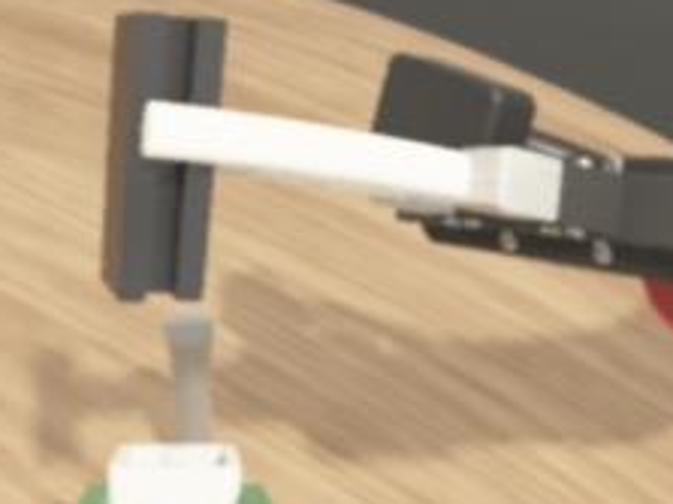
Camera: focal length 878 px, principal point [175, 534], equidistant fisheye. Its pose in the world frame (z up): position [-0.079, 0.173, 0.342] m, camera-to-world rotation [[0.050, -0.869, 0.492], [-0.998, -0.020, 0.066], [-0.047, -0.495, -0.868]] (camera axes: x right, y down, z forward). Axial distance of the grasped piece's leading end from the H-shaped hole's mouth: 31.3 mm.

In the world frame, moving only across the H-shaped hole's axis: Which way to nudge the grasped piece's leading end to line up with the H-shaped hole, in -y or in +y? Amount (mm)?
5.6 mm -y

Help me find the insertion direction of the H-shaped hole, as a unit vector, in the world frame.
[-0.70, 0.00, -0.71]

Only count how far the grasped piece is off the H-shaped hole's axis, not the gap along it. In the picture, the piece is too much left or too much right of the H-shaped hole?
Too much left

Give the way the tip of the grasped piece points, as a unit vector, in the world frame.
[-0.49, 0.09, -0.87]

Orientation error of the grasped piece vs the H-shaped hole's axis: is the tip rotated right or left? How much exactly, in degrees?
4 deg left

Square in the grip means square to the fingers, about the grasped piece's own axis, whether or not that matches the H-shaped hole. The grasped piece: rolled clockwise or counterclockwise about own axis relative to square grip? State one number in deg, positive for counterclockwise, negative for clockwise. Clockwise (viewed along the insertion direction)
0

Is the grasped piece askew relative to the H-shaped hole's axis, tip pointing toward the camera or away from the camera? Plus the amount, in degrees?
16 deg away

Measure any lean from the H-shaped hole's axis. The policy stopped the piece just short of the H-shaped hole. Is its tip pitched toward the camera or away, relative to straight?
Its tip is pitched away from the camera.

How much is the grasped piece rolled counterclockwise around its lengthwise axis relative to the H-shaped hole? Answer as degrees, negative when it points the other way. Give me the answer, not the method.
+18

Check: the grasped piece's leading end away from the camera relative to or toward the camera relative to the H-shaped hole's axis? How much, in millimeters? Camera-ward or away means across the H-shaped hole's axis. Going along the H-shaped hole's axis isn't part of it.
Hard to tell from this view: probably between 6.0 mm away and 19.0 mm away. A closer look or another angle would help.
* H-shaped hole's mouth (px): [175, 455]
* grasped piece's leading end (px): [149, 291]
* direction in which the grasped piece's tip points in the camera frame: [-0.07, 0.85, 0.52]
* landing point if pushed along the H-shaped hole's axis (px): [150, 448]
